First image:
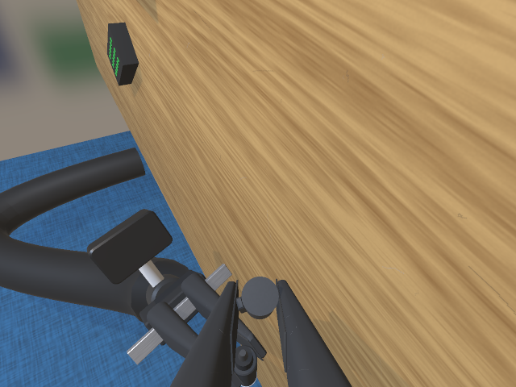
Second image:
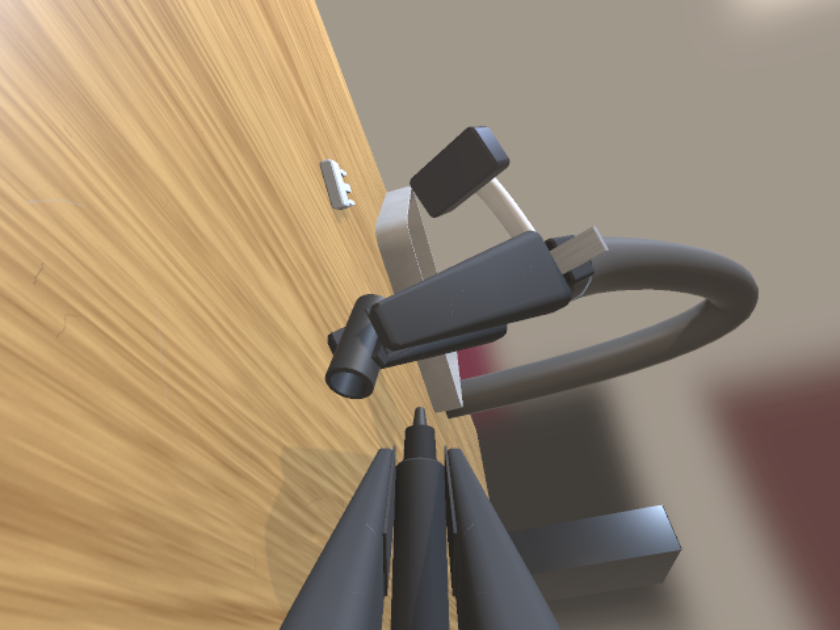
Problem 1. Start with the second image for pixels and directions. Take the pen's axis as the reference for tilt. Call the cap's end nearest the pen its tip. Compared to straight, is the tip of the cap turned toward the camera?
Yes
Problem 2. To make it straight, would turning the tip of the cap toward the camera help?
No
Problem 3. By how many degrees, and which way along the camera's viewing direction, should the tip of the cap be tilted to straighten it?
8° away from the camera
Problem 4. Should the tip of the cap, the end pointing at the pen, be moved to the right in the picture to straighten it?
Yes
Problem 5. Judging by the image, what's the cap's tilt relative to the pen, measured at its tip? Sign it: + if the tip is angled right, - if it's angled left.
-11°
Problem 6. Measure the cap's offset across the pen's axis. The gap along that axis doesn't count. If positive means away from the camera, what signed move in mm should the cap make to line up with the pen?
+7 mm
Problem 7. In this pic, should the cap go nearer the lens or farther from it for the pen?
Farther
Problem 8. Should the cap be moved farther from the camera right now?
Yes
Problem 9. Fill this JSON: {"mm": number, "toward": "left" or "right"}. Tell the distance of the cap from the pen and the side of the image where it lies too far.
{"mm": 21, "toward": "left"}
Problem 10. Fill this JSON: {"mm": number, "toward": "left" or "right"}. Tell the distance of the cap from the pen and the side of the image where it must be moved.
{"mm": 21, "toward": "right"}
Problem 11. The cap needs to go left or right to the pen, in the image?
Right
